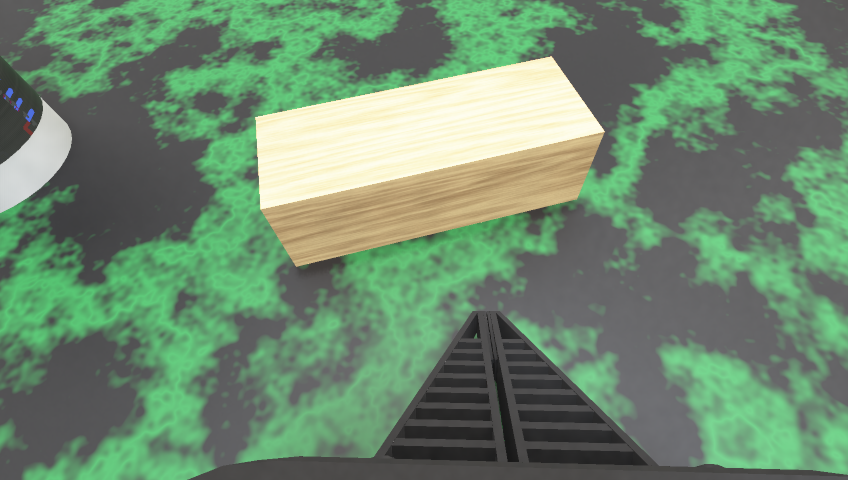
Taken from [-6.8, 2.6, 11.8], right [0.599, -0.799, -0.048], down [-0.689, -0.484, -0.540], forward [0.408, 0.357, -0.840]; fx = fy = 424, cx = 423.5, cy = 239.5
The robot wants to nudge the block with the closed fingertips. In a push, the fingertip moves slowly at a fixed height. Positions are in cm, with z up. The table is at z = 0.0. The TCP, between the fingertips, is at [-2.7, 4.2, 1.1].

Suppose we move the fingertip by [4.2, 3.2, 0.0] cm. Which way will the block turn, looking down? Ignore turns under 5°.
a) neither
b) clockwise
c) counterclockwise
c

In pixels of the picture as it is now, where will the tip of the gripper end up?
[472, 169]

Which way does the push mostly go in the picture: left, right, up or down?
up
